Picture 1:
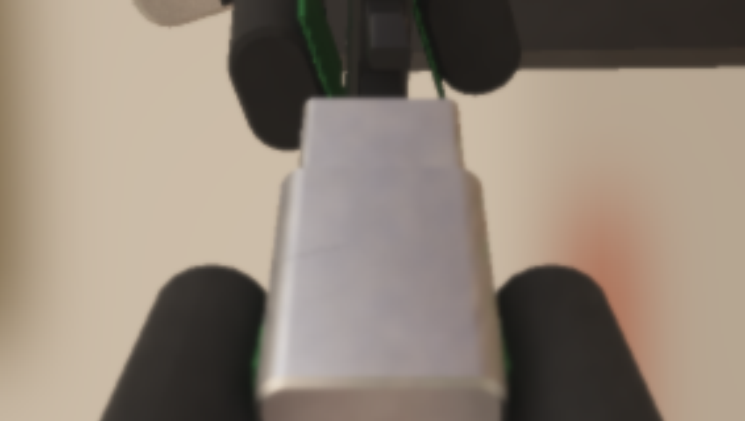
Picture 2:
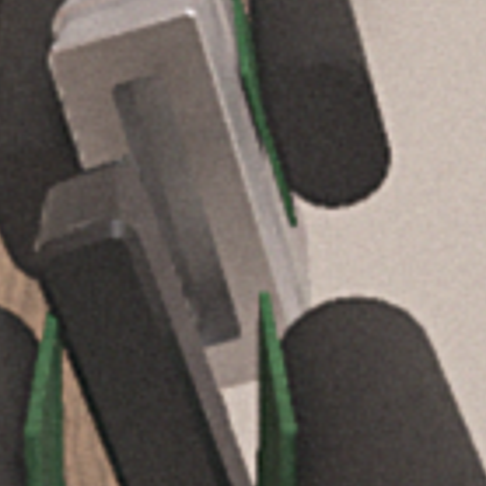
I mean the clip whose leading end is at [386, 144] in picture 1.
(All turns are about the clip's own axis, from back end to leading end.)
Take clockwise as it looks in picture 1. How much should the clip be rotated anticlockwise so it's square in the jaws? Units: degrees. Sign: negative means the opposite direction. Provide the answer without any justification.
19

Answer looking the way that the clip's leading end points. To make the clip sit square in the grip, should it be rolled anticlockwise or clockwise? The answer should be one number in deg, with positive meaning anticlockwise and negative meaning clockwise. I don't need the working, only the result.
-19
